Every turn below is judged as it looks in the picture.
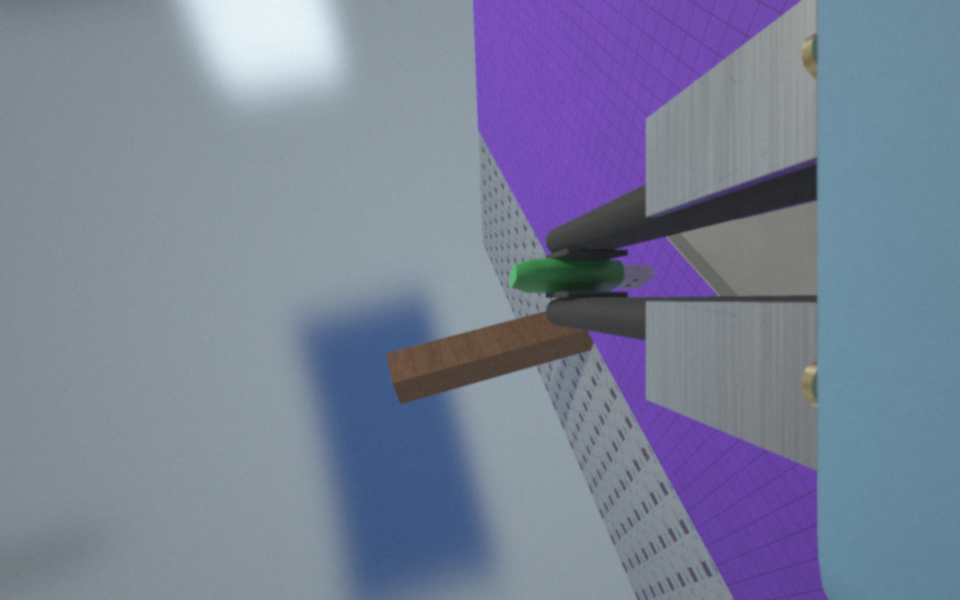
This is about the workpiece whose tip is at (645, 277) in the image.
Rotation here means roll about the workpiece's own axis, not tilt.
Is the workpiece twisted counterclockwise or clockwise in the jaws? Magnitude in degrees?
Counterclockwise, 19 degrees
